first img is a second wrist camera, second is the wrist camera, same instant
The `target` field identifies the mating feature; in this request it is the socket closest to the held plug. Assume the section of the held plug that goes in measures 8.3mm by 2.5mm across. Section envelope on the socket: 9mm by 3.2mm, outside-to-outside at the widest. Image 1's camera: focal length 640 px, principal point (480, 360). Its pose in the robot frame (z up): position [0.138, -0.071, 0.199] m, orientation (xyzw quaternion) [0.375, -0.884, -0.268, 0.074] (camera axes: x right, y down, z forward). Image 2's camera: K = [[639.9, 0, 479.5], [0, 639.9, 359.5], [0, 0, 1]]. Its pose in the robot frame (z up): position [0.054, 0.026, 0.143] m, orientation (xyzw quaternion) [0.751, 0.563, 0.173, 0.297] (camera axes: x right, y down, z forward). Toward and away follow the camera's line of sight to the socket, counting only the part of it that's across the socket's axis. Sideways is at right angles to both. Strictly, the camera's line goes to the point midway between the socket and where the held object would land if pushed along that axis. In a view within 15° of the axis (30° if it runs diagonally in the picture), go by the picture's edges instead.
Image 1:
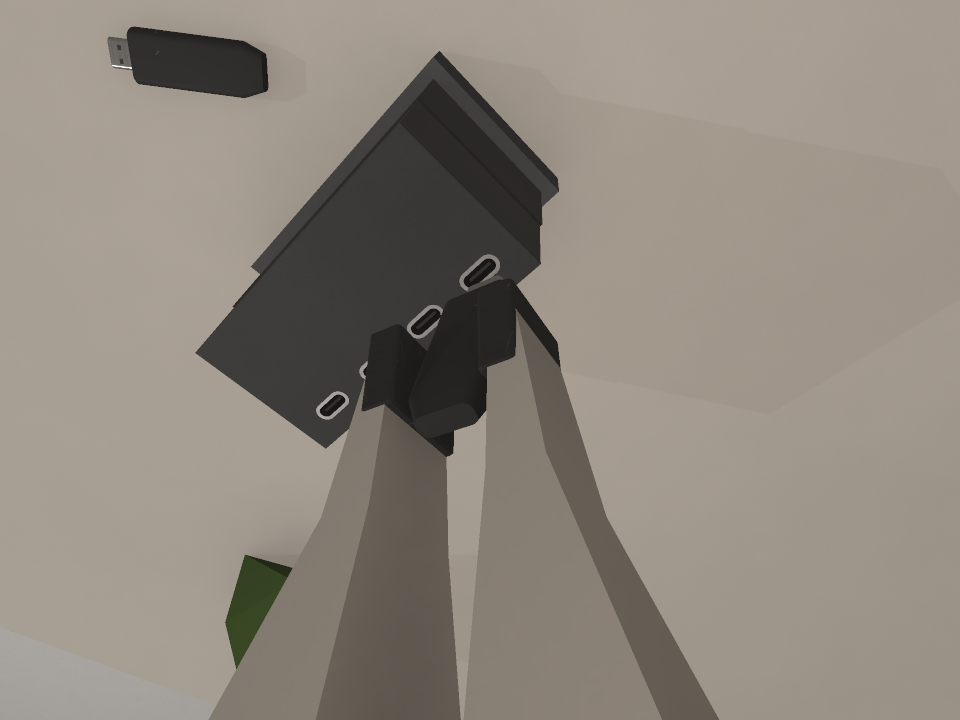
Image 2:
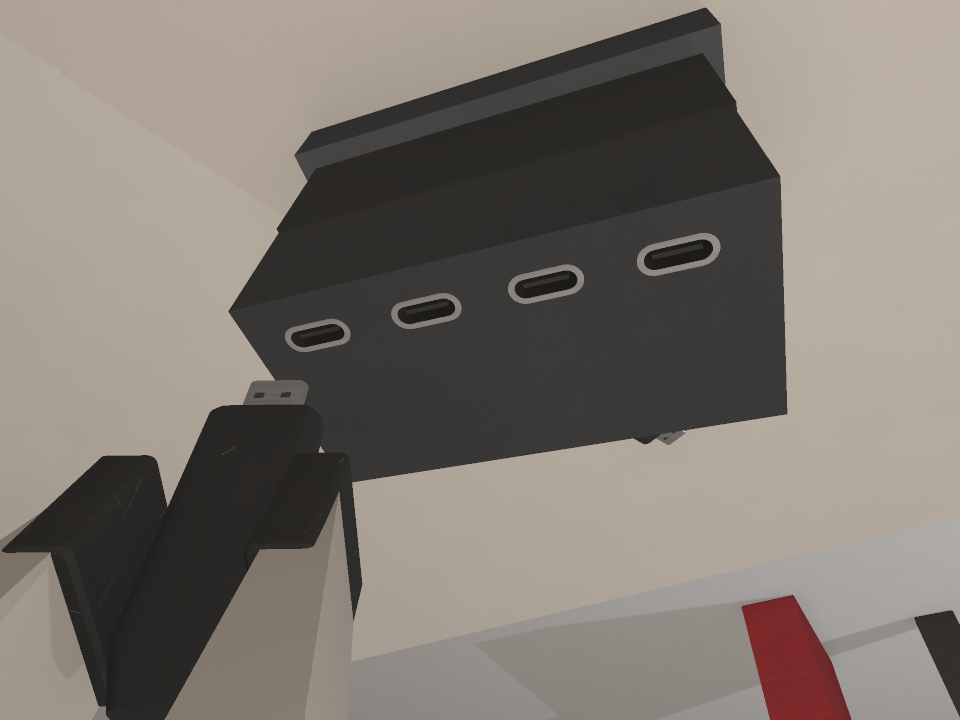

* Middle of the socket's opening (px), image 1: (479, 273)
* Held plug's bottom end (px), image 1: (485, 285)
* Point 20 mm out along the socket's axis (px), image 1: (472, 315)
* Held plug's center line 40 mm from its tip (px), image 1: (451, 402)
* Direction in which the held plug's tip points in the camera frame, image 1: [0.14, -0.56, 0.82]
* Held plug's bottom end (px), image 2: (279, 385)
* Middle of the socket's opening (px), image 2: (317, 335)
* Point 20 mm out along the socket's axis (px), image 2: (276, 428)
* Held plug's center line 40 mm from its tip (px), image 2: (183, 666)
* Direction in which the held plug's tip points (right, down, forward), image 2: [-0.01, -0.64, 0.76]
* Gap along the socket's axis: 11 mm
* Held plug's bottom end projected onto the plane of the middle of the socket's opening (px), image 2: (301, 339)
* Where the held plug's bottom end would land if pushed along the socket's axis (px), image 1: (488, 264)
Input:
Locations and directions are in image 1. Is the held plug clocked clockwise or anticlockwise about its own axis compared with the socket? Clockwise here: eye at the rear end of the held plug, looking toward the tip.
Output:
Clockwise
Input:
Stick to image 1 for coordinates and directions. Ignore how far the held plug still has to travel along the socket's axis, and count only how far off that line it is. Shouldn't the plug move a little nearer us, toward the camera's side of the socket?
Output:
No
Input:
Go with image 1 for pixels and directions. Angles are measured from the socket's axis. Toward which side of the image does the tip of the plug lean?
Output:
Right
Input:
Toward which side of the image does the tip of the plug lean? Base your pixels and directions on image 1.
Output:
Right
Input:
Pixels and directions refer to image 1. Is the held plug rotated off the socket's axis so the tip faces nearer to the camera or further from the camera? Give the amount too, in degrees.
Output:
Nearer, 3°
